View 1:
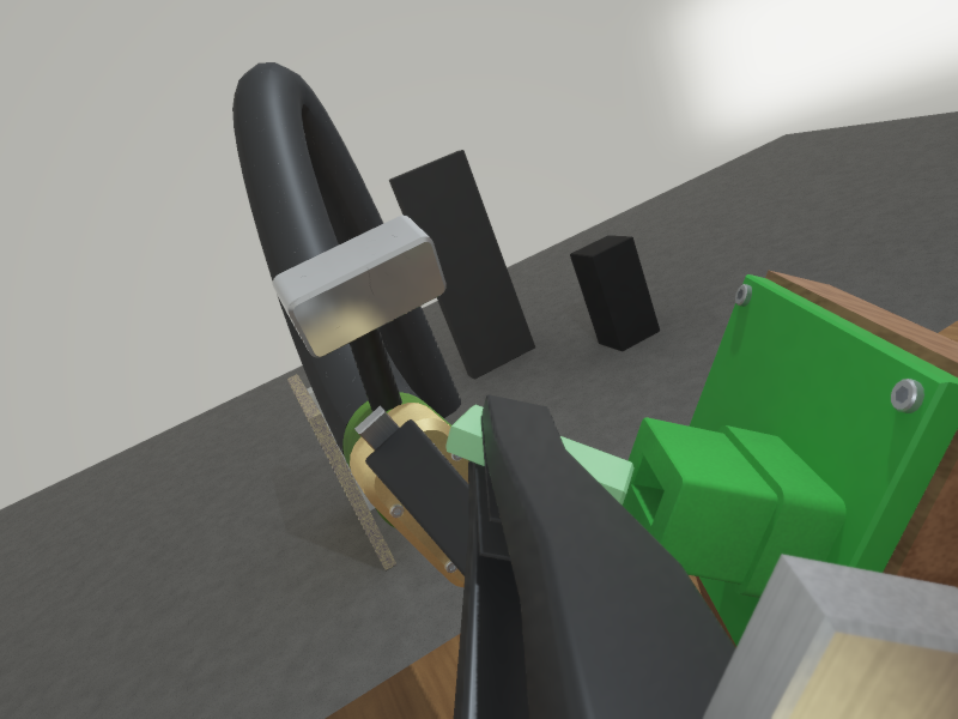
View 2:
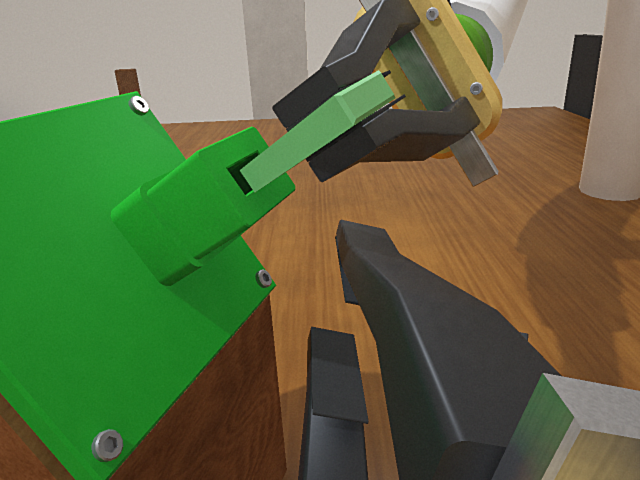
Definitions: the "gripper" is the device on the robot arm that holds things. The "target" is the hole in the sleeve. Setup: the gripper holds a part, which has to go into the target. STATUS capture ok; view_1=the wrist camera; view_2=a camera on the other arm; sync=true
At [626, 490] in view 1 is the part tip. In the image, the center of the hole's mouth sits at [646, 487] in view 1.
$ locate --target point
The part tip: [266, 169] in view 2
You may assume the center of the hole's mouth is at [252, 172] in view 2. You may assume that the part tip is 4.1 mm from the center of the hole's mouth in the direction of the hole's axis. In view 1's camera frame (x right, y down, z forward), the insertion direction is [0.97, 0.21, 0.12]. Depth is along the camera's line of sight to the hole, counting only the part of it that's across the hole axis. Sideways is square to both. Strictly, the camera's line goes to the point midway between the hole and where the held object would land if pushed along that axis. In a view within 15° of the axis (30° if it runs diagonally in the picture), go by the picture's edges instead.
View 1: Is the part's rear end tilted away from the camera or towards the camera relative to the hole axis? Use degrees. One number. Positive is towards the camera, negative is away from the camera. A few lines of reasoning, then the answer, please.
If it were straight, the part would be seen about 69° from end-on
It's seen about 89° from end-on
Its rear end leans 89 - 69 = 20° away from the camera, so its tip points towards the camera
Answer: -20
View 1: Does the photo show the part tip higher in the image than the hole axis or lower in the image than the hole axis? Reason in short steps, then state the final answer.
Tip at [626, 490], hole at [646, 487]
Gap along the axis ≈ 4.1 mm
Pushed straight in, it lands at [644, 493]
Its miss has a component of 6.5 px down in the image
Scale that way ≈ 4.51 px/mm
Offset = 6.5 / 4.51 = 1.4 mm
Answer: Lower
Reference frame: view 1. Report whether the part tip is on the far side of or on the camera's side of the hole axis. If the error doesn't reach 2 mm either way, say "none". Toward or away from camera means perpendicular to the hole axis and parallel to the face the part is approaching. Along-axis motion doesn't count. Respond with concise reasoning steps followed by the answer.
View 1: tip at [626, 490], hole at [646, 487]
View 2: tip at [266, 169], hole at [252, 172]
Let g be the gap along the axis, d the offset away from view 1's camera, and s the offset downward in view 1
s ≈ 1.4 mm
In view 1 it looks 4.1 mm out along the axis: 0.93 g + 0.38 d = 4.1
In view 2 it looks 3.4 mm out along the axis: 0.84 g - 0.49 d + 0.23 s = 3.4
Solving: g = 4.1 mm, d = 0.8 mm
Answer: none
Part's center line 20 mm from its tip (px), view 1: [543, 458]
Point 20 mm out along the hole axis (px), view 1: [560, 470]
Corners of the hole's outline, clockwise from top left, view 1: [642, 454], [663, 491], [651, 523], [631, 483]
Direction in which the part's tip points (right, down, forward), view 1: [0.92, 0.32, -0.24]
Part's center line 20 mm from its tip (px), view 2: [308, 138]
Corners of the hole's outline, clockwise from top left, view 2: [227, 168], [257, 151], [274, 175], [246, 194]
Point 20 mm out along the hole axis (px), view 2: [308, 132]
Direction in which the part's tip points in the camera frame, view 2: [-0.57, 0.25, 0.78]
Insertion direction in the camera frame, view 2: [-0.76, 0.43, 0.49]
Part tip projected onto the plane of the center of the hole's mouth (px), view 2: [255, 177]
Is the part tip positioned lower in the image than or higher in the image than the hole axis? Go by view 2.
Lower
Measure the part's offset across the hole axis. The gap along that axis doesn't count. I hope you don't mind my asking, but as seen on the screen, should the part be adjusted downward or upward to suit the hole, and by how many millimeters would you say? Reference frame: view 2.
Upward, 1.6 mm
